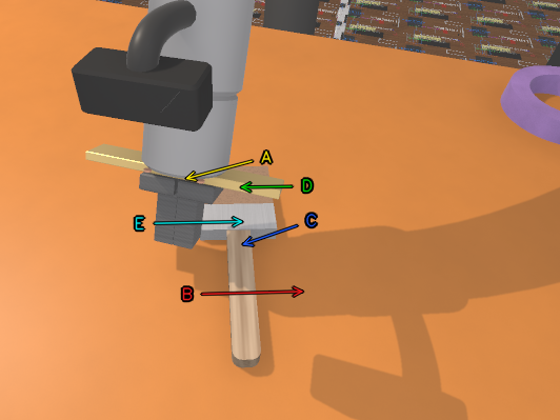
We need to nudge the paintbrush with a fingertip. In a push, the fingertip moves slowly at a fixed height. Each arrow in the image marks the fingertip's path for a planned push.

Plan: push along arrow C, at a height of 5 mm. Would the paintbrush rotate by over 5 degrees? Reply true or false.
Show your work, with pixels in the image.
The push goes from (297, 225) to (243, 244).
In the image, it goes mostly left.
The center of mass is at (237, 228).
The push's line passes below the center of mass.
Pushing left, below the center of mass, turns it clockwise.
Answer: true
